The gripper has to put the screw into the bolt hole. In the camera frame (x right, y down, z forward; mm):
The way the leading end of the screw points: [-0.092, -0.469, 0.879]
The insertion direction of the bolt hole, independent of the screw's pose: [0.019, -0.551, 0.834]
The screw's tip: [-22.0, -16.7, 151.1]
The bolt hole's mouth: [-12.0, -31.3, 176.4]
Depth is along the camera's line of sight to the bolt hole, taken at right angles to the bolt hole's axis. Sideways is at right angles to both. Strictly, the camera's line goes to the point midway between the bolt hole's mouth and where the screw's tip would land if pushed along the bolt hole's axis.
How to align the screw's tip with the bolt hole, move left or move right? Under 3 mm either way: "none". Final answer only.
Right
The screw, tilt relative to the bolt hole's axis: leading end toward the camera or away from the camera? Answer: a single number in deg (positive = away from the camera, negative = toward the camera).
7
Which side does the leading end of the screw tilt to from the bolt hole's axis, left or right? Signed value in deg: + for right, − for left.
-5
